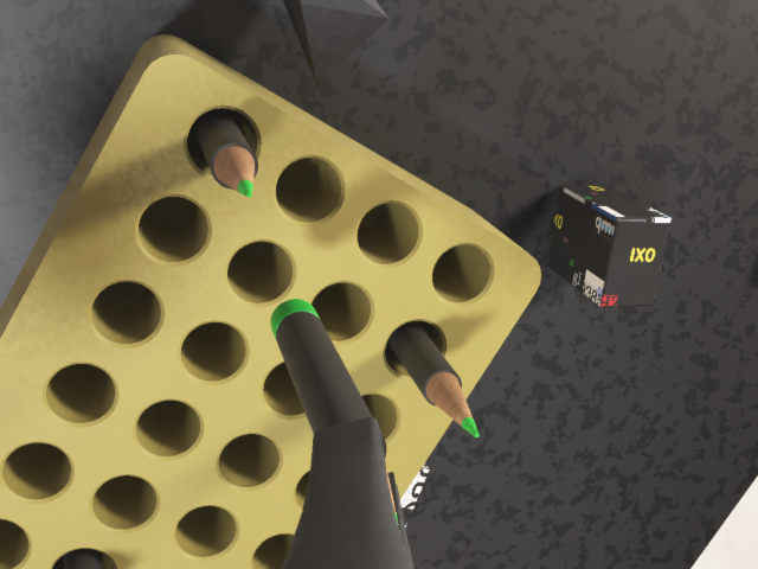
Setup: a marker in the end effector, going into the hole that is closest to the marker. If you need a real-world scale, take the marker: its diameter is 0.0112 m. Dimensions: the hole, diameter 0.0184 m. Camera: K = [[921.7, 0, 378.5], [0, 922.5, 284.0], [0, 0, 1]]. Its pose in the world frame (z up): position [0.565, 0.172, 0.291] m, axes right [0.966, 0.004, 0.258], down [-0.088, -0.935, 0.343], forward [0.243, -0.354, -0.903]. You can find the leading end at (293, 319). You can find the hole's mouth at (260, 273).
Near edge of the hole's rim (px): (248, 245)
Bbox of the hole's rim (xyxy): [228, 242, 293, 304]
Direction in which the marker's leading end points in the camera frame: [-0.26, -0.34, 0.90]
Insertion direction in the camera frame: [-0.26, -0.34, 0.90]
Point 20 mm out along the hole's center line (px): (271, 299)
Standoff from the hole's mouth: 4.13 cm
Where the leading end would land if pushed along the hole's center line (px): (267, 263)
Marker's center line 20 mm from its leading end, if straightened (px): (309, 354)
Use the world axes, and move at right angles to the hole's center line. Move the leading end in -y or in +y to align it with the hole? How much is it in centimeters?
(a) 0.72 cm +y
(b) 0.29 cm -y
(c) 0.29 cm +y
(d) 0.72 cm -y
b
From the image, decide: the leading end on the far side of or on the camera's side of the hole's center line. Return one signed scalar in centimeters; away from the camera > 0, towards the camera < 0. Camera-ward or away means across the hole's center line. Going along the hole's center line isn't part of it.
-0.21
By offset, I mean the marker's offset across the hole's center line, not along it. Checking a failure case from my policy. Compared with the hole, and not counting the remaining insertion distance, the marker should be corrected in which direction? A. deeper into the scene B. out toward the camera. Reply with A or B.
A
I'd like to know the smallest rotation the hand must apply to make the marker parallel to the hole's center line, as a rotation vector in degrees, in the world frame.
[0, 0, 0]
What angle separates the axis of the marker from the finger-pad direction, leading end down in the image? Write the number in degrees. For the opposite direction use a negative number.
0.0
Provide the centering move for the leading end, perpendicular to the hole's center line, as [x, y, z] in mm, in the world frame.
[-1.9, -2.9, 0.0]
